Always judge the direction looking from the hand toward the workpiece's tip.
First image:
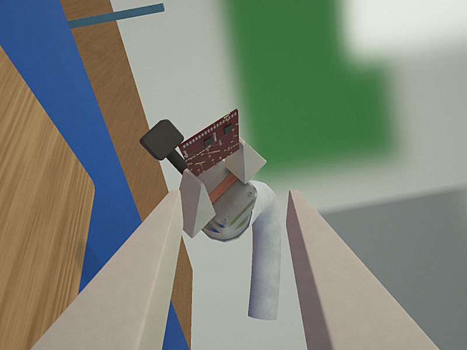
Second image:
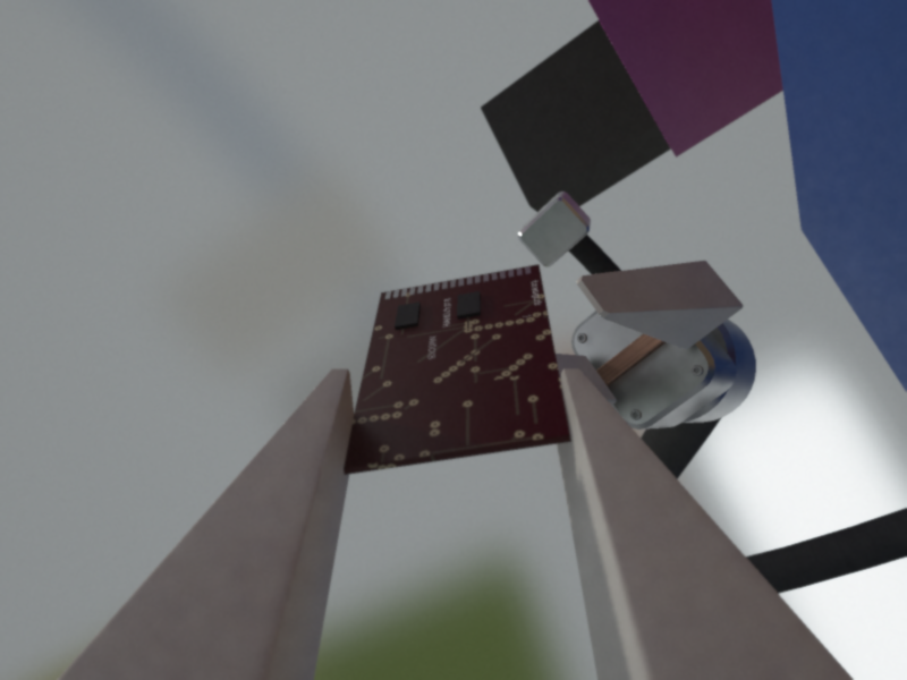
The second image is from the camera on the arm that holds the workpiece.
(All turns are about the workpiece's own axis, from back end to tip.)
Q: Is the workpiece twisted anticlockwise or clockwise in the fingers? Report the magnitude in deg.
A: anticlockwise, 12°

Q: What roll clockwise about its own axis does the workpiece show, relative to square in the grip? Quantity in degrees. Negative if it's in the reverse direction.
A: -12

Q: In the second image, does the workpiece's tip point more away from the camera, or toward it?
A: away
